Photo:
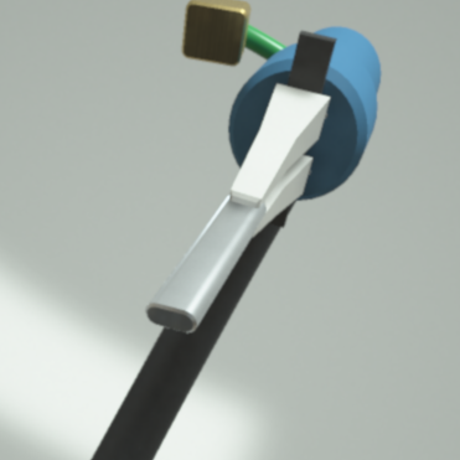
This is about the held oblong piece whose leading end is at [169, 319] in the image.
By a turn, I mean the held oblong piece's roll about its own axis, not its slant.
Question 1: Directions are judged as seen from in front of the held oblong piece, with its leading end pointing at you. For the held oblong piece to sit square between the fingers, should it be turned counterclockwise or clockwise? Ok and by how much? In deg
6 degrees clockwise
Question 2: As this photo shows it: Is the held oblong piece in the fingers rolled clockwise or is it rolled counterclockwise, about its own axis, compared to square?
Counterclockwise
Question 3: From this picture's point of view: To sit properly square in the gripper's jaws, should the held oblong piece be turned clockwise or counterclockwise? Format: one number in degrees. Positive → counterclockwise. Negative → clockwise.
-6
